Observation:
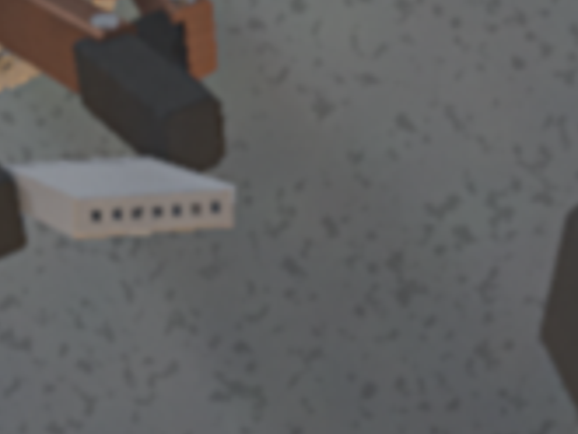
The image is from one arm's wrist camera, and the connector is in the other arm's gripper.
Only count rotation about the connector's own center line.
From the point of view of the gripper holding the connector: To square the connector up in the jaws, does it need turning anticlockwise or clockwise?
clockwise
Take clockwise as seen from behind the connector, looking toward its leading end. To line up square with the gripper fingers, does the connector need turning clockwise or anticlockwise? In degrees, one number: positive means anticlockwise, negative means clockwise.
-18.3
